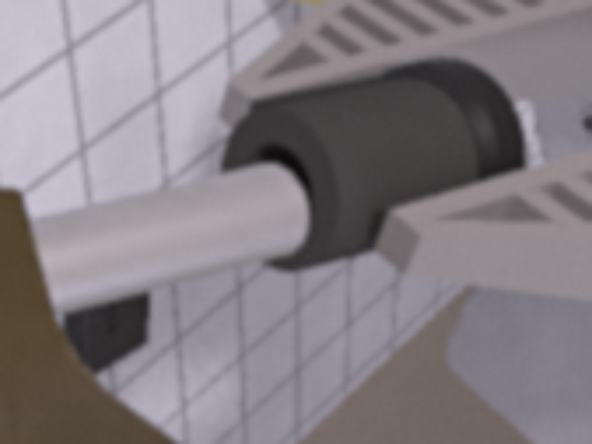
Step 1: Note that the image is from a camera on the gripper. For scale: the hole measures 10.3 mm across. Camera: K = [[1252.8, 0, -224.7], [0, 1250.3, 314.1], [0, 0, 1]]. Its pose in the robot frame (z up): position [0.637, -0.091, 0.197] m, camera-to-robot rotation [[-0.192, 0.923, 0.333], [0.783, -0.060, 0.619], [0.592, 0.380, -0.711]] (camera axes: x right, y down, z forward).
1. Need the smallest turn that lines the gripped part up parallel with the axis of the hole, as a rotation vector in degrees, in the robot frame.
[0, 0, 0]

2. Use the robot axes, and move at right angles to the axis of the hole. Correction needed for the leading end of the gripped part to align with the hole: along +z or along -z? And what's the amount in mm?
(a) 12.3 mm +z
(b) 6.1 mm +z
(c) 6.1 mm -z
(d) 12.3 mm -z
d

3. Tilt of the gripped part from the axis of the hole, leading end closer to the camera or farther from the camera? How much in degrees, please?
0°

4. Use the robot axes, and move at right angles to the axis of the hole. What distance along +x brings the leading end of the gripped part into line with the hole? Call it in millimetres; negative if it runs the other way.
4.5

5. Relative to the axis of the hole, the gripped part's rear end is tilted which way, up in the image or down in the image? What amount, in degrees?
0°

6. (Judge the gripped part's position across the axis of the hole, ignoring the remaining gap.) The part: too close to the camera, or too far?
Too close

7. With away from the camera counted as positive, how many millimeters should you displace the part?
13.8 mm

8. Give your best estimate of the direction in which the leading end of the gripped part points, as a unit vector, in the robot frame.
[-0.29, 0.92, 0.26]

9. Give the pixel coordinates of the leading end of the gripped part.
(281, 208)

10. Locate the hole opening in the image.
(276, 190)

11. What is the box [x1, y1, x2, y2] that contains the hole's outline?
[244, 145, 309, 235]

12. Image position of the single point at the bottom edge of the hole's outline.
(287, 235)

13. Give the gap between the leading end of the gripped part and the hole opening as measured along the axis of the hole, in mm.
11.3 mm

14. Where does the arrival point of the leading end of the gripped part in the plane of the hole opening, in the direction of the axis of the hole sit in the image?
(371, 185)

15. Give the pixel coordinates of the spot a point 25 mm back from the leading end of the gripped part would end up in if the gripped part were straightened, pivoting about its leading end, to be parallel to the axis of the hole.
(63, 261)
